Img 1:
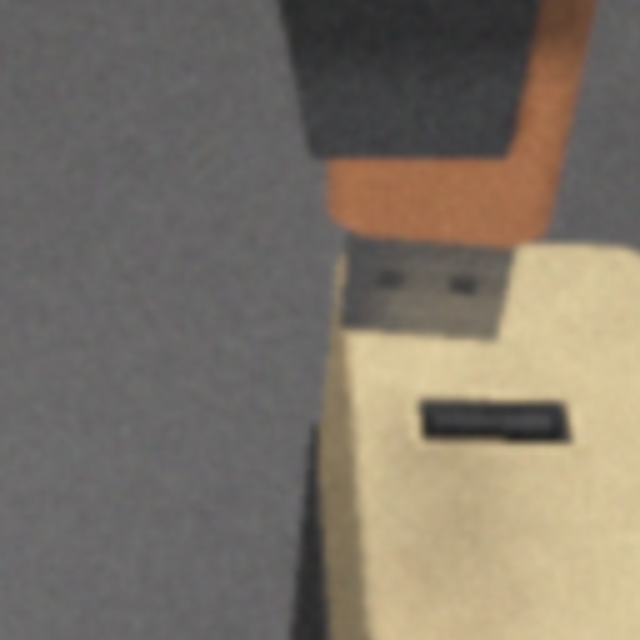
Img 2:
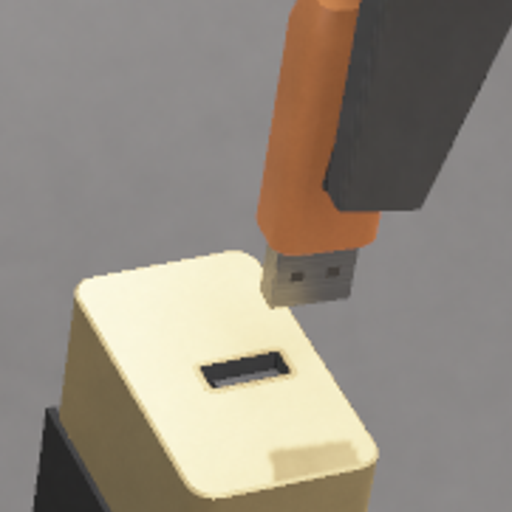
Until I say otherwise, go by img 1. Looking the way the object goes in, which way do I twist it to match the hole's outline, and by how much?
Counterclockwise, 5°
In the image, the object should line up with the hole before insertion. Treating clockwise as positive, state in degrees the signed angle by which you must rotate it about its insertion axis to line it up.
-5°
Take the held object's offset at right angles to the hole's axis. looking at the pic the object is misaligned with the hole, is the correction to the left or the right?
to the right
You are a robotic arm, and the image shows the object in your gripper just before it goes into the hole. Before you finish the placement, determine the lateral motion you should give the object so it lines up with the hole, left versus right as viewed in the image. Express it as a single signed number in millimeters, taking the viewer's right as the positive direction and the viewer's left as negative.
+7.4 mm
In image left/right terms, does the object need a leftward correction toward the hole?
No
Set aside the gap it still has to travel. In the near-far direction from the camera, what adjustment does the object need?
Move it farther from the camera.
